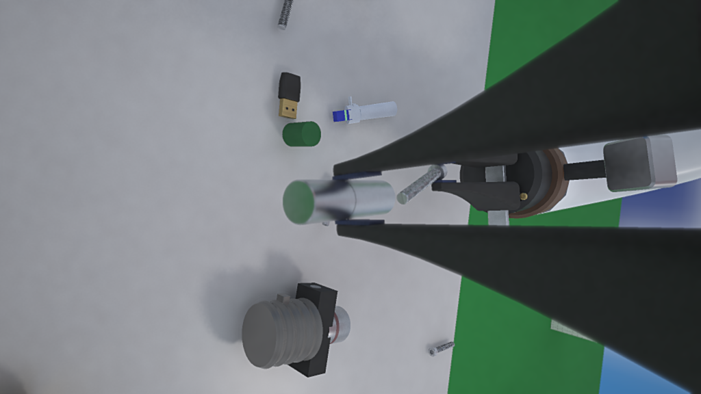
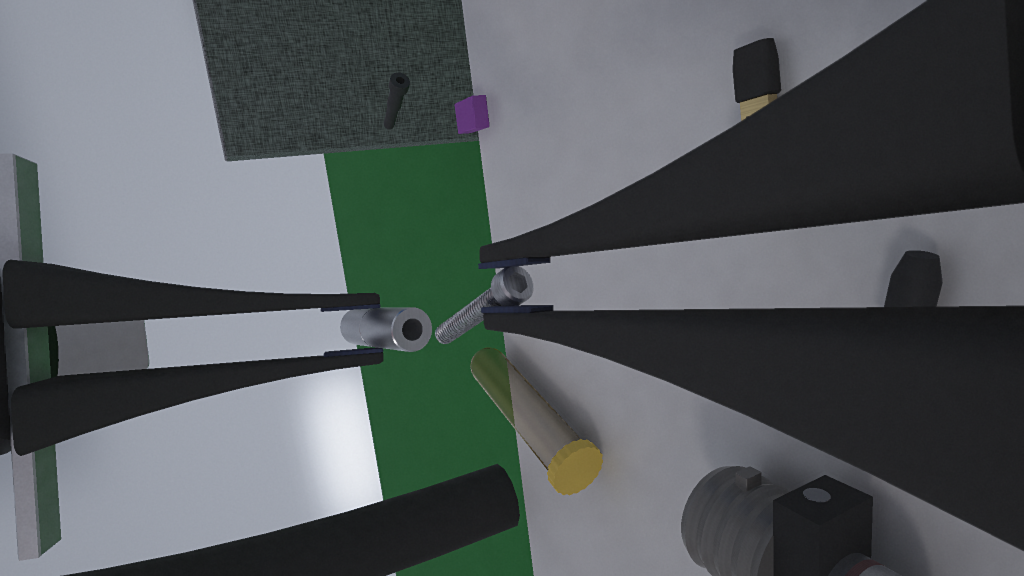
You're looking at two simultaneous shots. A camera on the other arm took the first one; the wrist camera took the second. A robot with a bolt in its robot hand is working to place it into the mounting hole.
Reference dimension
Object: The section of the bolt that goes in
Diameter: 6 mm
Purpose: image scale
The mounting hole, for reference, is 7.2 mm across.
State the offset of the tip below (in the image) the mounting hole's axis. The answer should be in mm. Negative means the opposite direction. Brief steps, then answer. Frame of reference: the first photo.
Tip at [401, 198], mounting hole at [380, 197]
Gap along the axis ≈ 19.7 mm
Pushed straight in, it lands at [379, 200]
Its miss has a component of 2.6 px down in the image
Scale that way ≈ 2.42 px/mm
Offset = 2.6 / 2.42 = 1.1 mm
Answer: +1.1
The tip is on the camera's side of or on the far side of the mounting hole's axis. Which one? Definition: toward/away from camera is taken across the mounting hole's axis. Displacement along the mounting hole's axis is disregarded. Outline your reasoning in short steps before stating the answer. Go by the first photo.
The first photo: tip at [401, 198], mounting hole at [380, 197]
The second photo: tip at [443, 334], mounting hole at [412, 329]
Let g be the gap along the axis, d the offset away from the first photo's camera, and s the offset downward in the first photo
s ≈ 1.1 mm
In the first photo it looks 9.6 mm out along the axis: 0.52 g - 0.85 d + 0.01 s = 9.6
In the second photo it looks 9.2 mm out along the axis: 0.43 g + 0.9 d + 0.13 s = 9.2
Solving: g = 19.6 mm, d = 0.7 mm
Answer: Far side
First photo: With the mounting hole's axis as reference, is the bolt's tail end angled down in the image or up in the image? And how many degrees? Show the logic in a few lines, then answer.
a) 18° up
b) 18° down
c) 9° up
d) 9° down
Tip at [401, 198]
30 mm back along its center line: [429, 178]
If it were straight, that would be at [429, 196]
The difference has a component of 18.5 px up in the image
At about 1.95 px/mm, that's 18.5 / 1.95 = 9.5 mm
Its tail end leans asin(9.5 / 30) = 18° that way, so its tip points down in the image
Answer: a
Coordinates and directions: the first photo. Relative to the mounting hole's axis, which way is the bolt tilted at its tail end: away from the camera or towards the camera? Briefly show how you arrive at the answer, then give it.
Tip at [401, 198]
30 mm back along its center line: [429, 178]
If it were straight, that would be at [429, 196]
The difference has a component of 2.0 px towards the camera
At about 1.81 px/mm, that's 2.0 / 1.81 = 1.1 mm
Its tail end leans asin(1.1 / 30) = 2° that way, so its tip points away from the camera
Answer: Towards
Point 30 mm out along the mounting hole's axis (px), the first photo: [413, 195]
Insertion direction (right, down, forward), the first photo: [-0.58, 0.03, -0.81]
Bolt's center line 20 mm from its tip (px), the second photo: [473, 313]
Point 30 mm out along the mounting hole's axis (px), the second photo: [458, 332]
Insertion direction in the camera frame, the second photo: [-0.57, 0.03, 0.82]
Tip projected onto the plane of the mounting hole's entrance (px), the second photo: [414, 332]
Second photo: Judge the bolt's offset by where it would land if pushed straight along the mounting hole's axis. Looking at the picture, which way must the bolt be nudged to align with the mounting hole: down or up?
Up
